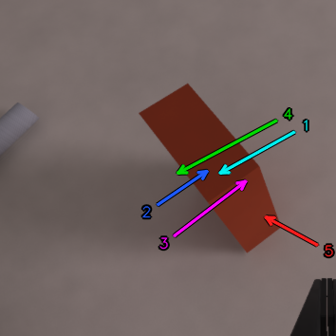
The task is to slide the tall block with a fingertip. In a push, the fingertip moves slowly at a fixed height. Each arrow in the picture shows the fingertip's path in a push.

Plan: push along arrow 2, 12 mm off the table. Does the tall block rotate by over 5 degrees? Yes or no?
Yes
